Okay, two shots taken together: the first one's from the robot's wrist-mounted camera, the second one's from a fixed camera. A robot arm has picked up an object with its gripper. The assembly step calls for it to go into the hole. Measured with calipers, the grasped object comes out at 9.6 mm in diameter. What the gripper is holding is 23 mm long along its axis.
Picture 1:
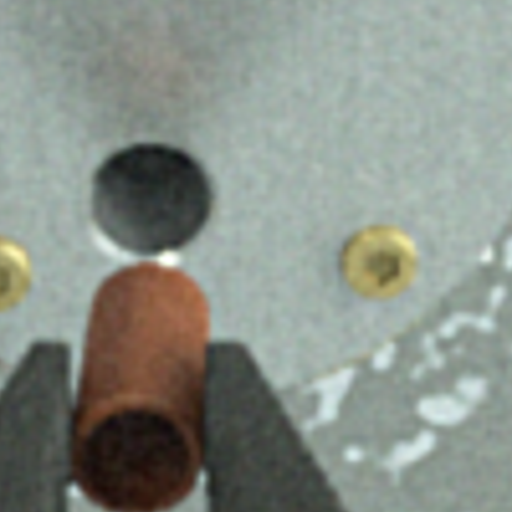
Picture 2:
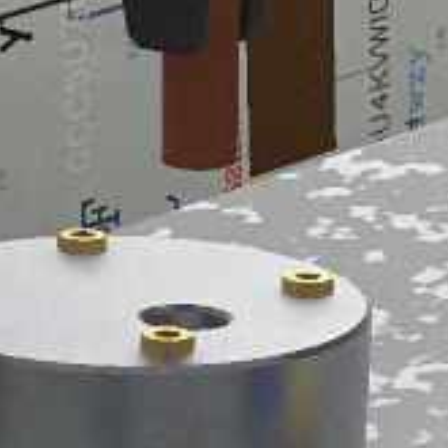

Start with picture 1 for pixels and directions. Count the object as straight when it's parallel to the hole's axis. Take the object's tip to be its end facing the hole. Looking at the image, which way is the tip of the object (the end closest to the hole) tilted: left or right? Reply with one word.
right
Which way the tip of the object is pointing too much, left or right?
It points too much to the right.
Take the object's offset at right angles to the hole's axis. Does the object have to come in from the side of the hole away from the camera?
Yes
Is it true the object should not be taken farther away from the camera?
Yes
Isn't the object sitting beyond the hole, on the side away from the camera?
Yes
